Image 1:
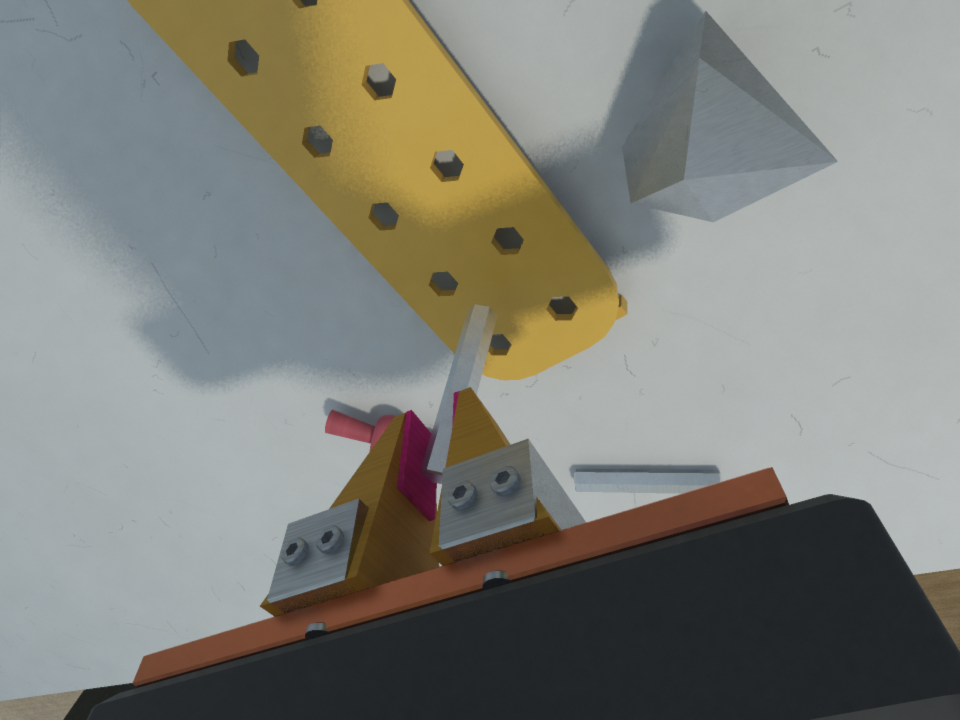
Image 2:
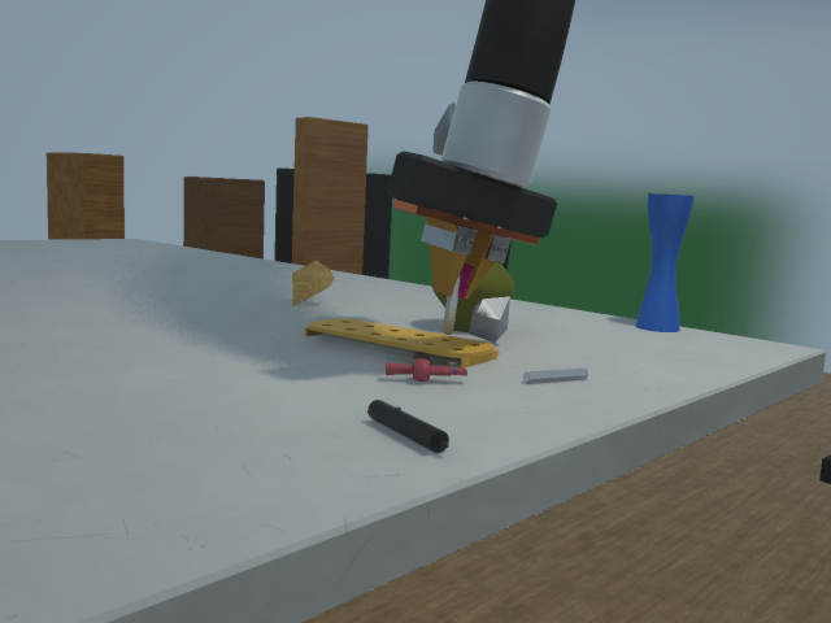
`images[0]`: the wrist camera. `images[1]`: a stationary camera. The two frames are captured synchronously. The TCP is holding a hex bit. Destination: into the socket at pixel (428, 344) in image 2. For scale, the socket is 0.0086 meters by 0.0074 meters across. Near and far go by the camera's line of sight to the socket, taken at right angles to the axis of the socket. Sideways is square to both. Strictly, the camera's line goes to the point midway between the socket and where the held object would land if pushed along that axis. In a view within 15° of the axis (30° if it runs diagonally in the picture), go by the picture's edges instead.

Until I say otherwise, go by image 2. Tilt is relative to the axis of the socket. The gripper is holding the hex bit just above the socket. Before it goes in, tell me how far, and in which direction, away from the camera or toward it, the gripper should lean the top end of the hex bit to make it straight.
21 degrees, away from the camera
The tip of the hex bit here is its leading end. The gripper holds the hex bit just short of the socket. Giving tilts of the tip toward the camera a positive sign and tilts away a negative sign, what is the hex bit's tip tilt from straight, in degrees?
-21°
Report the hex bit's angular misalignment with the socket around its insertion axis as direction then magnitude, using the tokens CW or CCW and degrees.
CW 13
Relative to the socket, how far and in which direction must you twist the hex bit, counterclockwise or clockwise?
Twist it 13° counterclockwise.
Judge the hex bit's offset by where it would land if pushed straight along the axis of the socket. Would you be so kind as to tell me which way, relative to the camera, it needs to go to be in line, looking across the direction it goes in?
Toward the camera
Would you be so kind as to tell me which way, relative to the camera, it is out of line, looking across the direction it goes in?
Away from the camera
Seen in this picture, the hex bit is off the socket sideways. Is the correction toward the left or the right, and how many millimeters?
Toward the left, 12.8 mm
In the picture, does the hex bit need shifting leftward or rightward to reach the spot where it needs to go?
It needs shifting leftward.
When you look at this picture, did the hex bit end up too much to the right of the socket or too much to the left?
right
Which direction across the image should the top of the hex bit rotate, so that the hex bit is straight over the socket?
Left
